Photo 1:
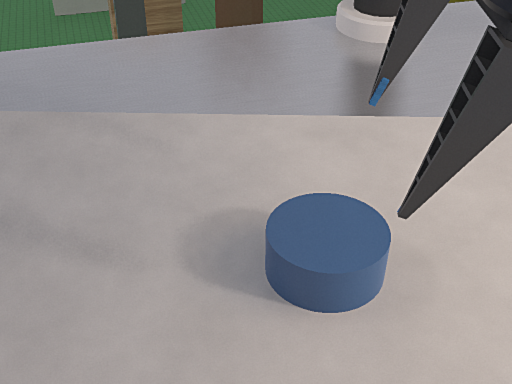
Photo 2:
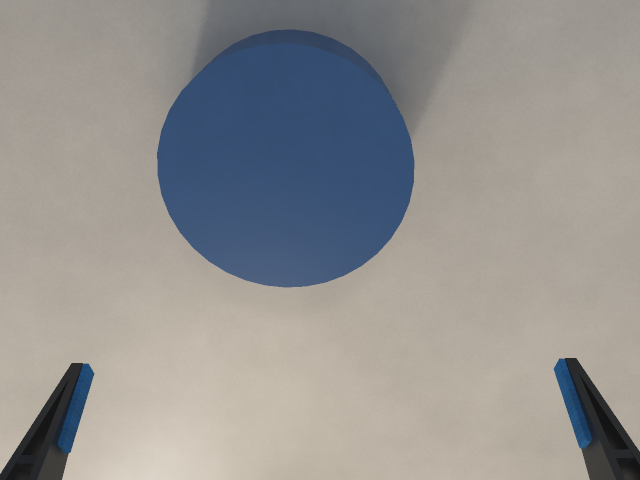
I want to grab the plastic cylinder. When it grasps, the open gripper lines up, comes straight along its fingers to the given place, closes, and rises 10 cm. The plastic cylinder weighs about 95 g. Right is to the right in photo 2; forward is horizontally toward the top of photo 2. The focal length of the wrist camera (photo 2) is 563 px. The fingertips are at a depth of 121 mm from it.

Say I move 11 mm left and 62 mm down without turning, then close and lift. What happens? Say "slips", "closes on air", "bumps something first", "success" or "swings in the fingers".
slips
